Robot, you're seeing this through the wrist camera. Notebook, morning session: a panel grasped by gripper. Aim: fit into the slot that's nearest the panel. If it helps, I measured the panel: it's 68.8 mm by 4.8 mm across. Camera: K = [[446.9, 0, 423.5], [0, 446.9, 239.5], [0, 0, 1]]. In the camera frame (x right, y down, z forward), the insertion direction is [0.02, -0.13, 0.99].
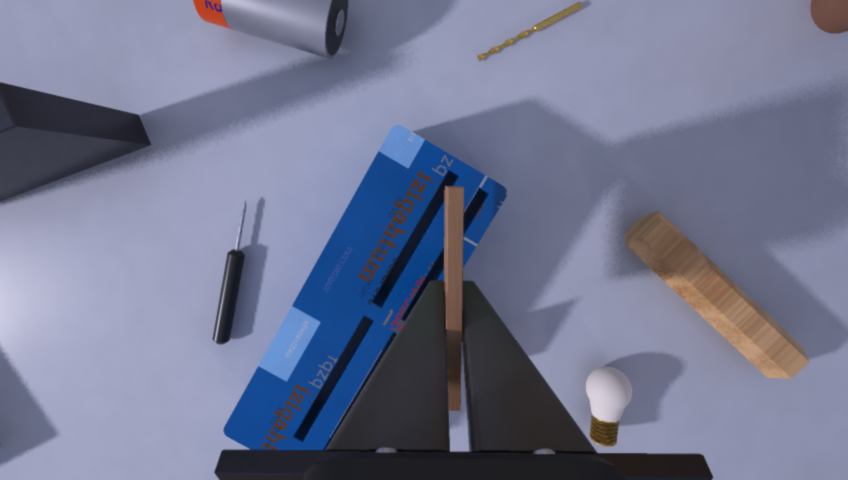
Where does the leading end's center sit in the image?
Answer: [449, 267]
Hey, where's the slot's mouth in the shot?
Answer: [444, 257]
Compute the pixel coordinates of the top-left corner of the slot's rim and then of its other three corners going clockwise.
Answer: [479, 188], [489, 193], [411, 324], [401, 319]
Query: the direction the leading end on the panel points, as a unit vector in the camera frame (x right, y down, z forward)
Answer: [0.03, -0.13, 0.99]
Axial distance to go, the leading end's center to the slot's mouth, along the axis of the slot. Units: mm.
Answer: Can't tell exactly when looking along the axis: roughly 9 to 30 mm. A side view would help.
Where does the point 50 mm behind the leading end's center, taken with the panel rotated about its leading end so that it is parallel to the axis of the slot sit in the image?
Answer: [456, 297]
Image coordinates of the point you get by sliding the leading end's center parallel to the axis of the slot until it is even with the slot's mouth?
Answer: [448, 262]
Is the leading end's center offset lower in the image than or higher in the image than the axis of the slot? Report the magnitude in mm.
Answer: Lower, 2 mm
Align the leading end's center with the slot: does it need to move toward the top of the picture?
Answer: Yes
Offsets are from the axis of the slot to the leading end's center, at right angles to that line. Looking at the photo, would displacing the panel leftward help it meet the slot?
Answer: Yes
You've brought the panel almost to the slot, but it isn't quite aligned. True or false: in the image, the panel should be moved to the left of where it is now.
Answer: True
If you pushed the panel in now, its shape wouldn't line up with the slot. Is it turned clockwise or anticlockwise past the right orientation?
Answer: It's turned anticlockwise past it.
